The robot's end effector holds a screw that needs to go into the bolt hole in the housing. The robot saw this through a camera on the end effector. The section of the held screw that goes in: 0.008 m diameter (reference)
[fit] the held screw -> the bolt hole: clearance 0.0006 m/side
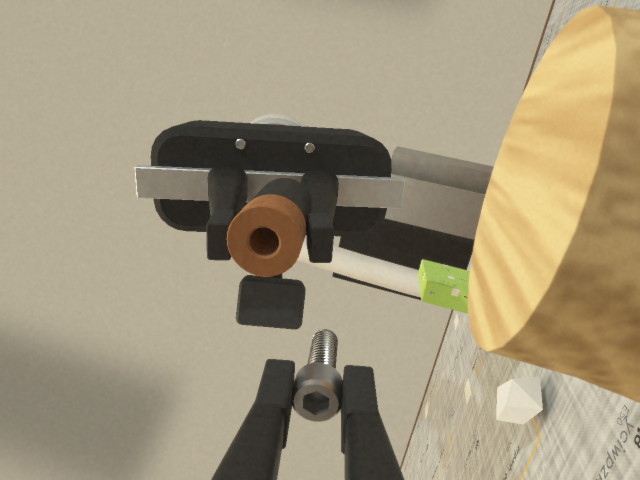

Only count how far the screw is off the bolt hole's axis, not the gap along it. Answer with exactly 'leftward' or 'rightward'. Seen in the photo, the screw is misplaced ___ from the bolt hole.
rightward

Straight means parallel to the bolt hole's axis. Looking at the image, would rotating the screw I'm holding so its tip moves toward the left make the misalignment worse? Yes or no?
No

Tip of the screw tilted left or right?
Right

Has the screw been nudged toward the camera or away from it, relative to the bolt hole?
Away from it
